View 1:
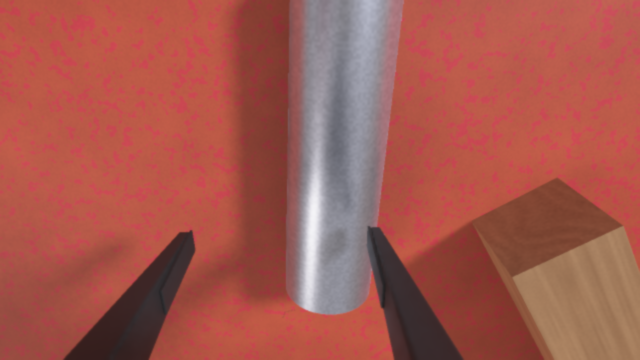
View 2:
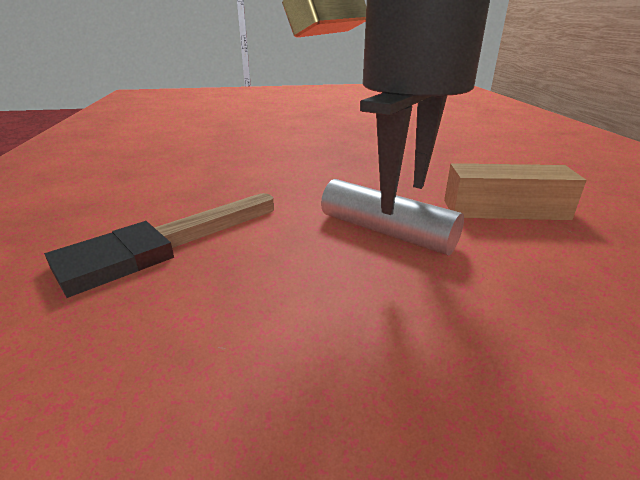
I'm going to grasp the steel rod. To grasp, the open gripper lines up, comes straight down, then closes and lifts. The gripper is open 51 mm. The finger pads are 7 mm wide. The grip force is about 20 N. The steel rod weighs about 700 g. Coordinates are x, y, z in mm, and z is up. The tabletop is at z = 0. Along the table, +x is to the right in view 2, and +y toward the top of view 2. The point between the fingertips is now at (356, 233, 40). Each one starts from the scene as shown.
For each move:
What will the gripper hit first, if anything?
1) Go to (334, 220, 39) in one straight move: Nothing
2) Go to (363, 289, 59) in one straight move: Nothing
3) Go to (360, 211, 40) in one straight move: Nothing
